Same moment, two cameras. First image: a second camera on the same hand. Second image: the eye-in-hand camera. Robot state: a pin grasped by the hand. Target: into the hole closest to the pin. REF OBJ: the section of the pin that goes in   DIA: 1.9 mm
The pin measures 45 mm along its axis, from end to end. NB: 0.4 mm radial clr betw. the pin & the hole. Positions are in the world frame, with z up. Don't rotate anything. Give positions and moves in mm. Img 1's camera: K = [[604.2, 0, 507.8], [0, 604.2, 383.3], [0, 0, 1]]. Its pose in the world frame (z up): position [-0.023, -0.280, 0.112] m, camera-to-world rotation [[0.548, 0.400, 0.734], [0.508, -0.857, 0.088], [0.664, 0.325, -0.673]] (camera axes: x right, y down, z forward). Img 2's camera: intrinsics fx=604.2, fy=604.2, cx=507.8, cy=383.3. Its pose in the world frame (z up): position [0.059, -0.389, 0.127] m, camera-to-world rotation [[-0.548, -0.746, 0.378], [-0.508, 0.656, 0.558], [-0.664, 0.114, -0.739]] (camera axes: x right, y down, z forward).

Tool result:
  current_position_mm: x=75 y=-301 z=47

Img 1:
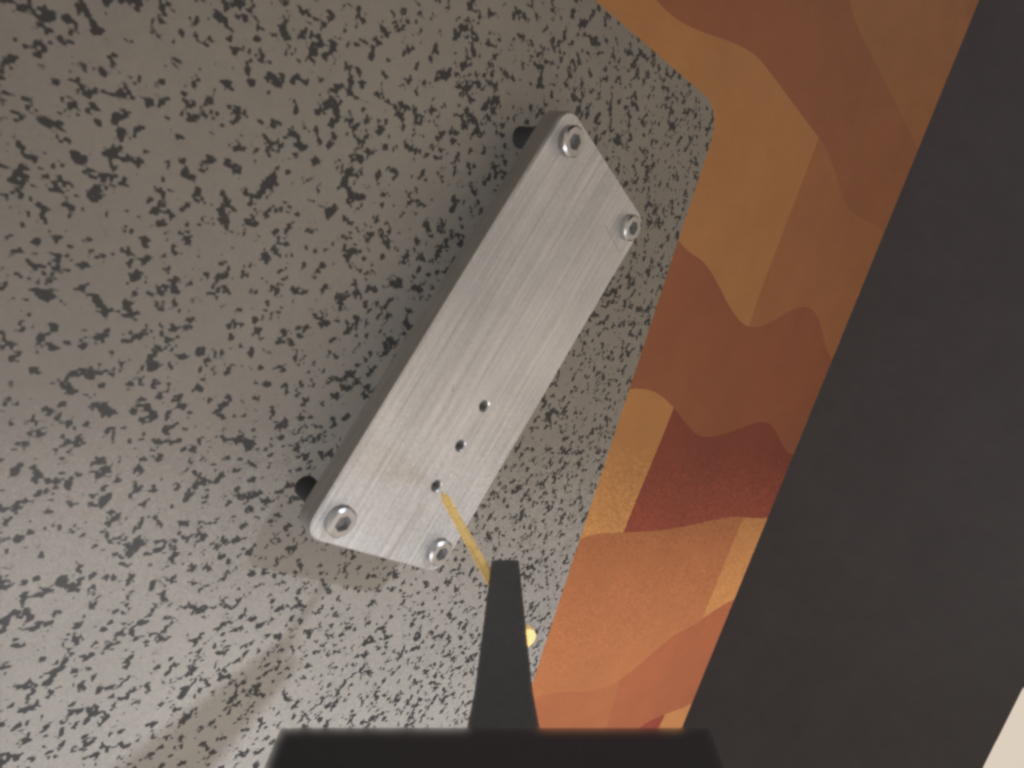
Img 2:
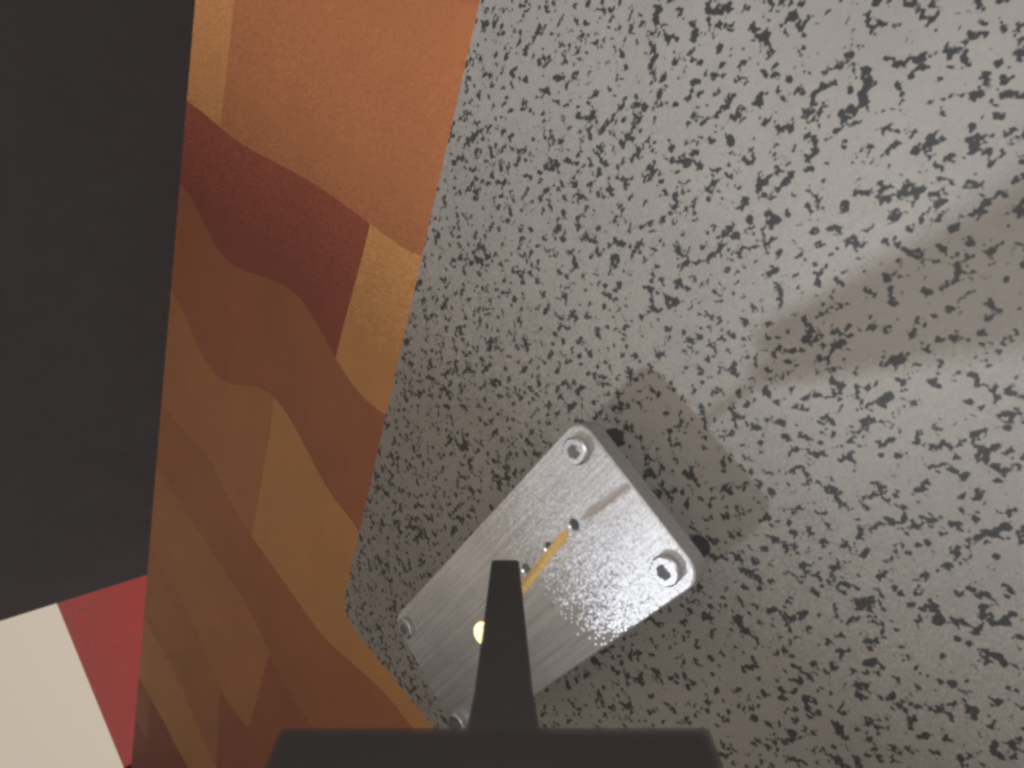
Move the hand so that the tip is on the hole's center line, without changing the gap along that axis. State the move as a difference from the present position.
x=1 y=0 z=0
